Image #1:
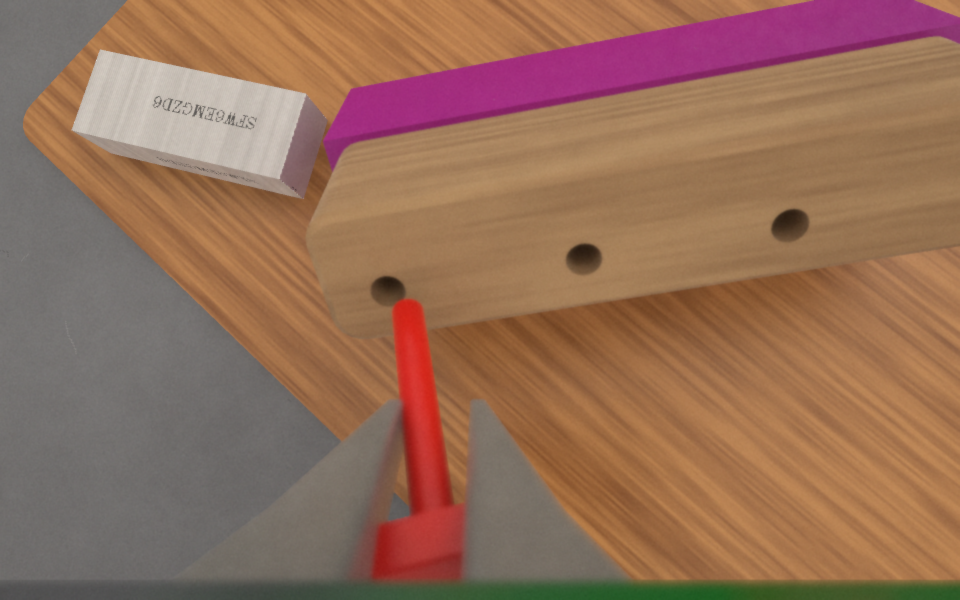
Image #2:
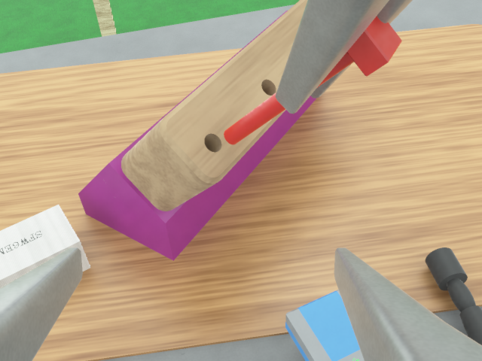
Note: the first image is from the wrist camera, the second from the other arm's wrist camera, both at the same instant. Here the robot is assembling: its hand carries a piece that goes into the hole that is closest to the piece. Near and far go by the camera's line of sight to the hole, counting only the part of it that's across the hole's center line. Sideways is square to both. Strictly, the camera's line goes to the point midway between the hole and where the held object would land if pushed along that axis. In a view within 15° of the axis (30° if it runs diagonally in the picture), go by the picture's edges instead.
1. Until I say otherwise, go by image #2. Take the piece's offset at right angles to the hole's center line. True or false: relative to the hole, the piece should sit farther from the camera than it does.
False

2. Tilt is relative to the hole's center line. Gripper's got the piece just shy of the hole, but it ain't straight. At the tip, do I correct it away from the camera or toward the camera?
Away

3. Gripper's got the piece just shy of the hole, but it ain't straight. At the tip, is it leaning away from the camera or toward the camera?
Toward

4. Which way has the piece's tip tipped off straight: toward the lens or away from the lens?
Toward the lens, by 9°.
